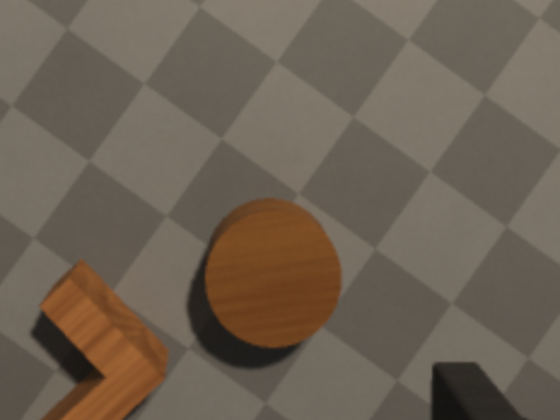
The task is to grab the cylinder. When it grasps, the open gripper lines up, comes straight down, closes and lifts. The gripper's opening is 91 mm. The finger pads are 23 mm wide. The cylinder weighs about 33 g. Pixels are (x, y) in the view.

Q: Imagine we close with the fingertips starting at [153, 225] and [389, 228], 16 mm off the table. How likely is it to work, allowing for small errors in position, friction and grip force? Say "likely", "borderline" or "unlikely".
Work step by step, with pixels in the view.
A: Way in: clear.
The fingers overlap it by 12 mm from their tips.
Width at the pads: 49 mm
Once gripped, the pads press on it about 15° from head-on.
Weight: about 33 g
Center of mass: [271, 269], 16 mm horizontally from the middle of where it's gripped
The pads can hold that.
Answer: likely
